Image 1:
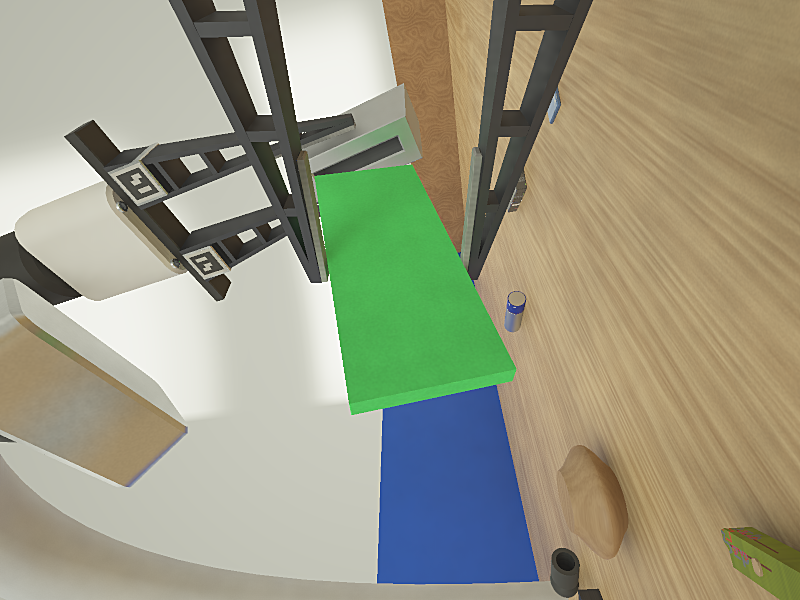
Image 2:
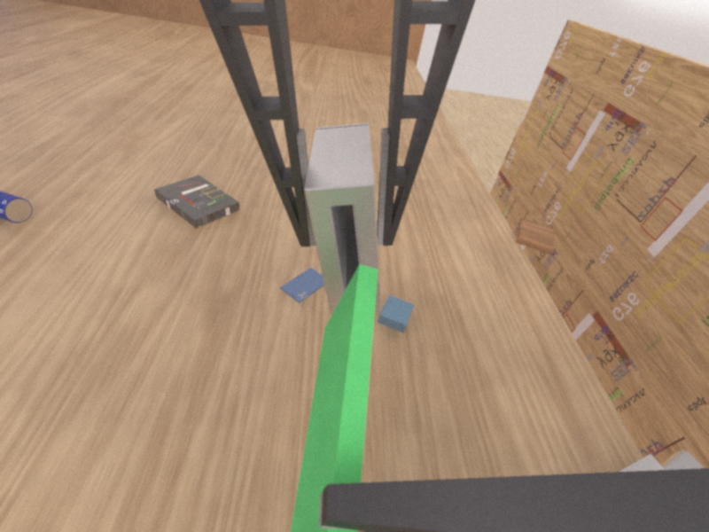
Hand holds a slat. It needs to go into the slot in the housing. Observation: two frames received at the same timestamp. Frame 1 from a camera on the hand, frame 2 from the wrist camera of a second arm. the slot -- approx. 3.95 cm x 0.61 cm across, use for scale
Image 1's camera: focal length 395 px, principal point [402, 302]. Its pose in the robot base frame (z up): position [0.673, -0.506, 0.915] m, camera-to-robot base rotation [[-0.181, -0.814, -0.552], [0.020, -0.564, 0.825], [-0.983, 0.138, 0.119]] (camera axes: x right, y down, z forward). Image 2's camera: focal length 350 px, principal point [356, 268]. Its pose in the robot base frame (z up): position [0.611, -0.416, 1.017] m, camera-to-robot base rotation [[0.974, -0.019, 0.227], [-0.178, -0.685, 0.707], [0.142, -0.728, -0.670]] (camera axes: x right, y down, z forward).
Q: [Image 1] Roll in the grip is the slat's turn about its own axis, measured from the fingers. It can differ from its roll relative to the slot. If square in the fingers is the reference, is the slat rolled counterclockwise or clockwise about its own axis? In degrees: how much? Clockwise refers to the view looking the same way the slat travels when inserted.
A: 0.3° clockwise
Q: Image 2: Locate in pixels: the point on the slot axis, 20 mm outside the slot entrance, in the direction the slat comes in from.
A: [348, 309]
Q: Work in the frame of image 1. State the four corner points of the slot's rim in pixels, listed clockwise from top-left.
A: [312, 174], [397, 136], [403, 150], [320, 186]
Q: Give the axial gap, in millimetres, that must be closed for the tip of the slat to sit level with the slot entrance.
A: 13.8 mm
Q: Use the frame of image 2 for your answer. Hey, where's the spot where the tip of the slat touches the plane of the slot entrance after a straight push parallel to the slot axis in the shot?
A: [347, 269]
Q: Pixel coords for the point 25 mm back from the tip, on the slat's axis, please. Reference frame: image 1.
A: [375, 210]
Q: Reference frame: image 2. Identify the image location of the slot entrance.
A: [348, 260]
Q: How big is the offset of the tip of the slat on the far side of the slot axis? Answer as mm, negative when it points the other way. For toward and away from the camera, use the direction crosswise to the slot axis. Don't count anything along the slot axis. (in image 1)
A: -1.7
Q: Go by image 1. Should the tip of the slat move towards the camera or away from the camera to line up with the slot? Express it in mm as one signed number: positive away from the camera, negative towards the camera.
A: 1.7
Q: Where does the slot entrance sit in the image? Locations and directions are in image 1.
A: [357, 162]
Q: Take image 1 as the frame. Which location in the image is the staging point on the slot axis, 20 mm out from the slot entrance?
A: [353, 185]
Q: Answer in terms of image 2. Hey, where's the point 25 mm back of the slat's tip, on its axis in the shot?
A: [336, 387]
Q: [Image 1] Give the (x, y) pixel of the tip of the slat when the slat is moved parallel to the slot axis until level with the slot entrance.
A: [366, 160]
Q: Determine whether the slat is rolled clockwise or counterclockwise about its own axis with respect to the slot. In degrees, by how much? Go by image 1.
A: 22.6° clockwise
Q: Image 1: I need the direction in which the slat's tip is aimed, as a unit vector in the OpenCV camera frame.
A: [-0.22, -0.71, 0.67]
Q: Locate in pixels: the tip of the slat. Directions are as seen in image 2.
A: [347, 302]
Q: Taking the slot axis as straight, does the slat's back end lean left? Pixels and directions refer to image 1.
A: No
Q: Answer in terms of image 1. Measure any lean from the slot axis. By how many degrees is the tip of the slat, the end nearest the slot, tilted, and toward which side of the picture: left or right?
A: 12.5° to the left
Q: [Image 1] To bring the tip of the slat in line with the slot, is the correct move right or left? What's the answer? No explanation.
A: Left
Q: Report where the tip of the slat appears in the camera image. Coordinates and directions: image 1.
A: [364, 175]
